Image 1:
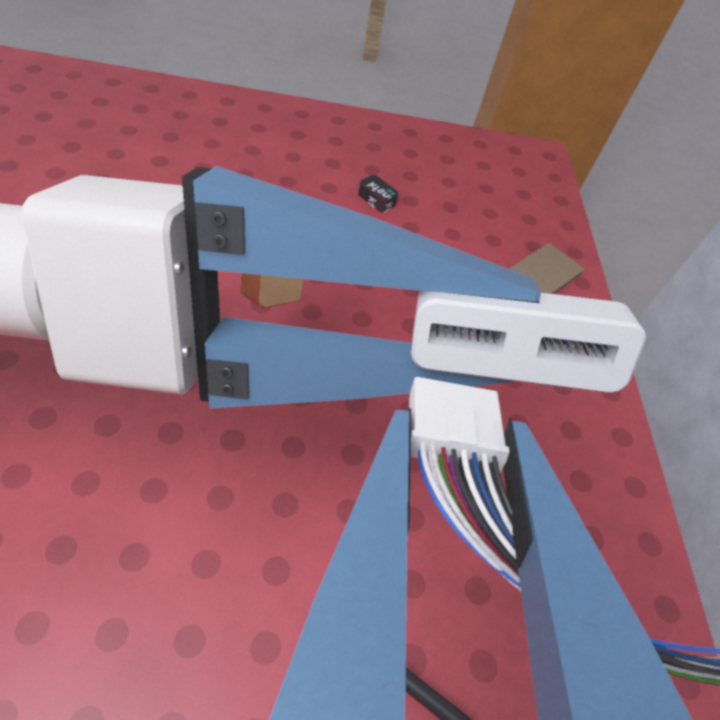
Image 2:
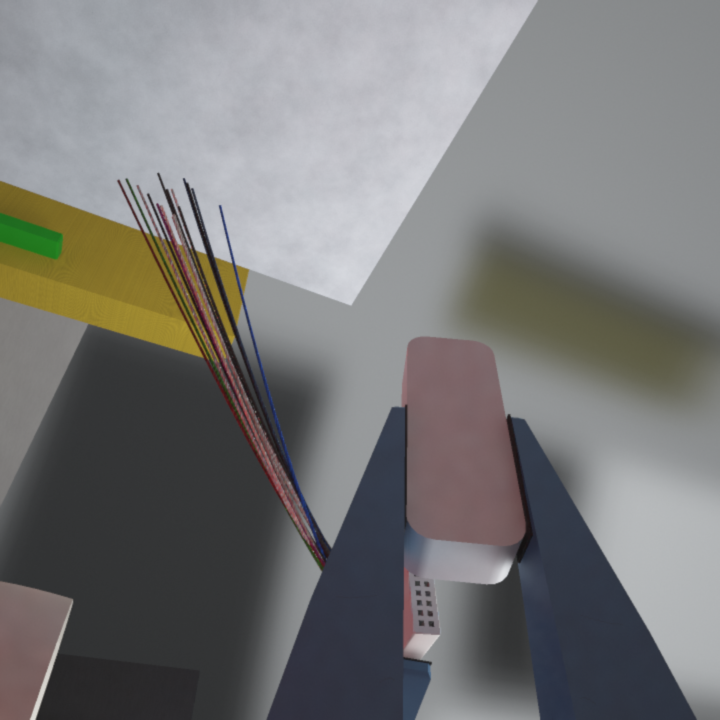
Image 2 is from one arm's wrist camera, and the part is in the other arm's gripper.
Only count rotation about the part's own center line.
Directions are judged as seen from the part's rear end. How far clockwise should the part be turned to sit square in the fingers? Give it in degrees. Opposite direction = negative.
-6.0
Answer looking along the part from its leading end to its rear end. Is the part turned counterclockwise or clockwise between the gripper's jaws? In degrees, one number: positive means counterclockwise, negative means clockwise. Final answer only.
6.0
